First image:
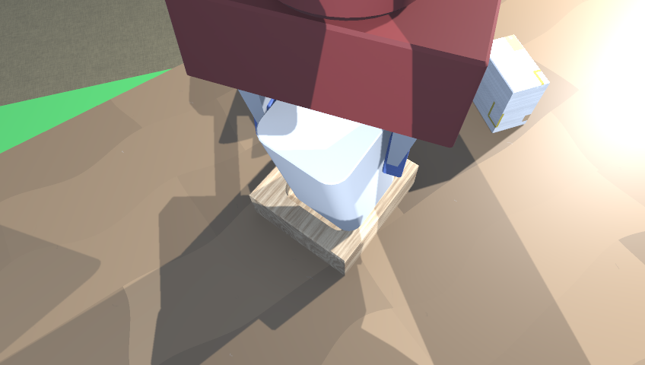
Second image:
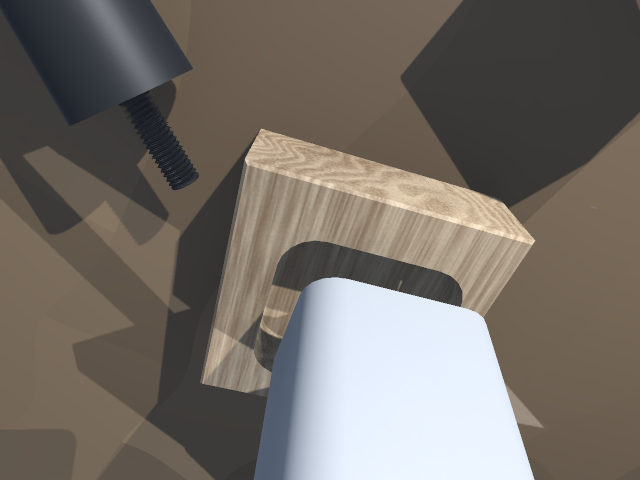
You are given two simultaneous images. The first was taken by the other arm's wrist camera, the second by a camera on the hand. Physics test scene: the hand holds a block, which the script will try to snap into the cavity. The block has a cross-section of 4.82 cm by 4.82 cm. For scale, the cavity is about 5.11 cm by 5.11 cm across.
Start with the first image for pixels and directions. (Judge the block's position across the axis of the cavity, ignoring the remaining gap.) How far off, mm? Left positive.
-4.1 mm

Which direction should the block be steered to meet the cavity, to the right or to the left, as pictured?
It should be steered to the left.

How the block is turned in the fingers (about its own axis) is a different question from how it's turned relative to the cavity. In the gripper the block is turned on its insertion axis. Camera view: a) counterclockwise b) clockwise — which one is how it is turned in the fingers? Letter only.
b

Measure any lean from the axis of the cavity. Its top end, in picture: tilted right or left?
left

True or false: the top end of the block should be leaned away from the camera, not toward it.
True

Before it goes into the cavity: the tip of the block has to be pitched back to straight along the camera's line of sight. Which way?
Toward the lens

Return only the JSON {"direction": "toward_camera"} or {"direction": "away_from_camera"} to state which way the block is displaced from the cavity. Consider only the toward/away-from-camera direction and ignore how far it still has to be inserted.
{"direction": "toward_camera"}
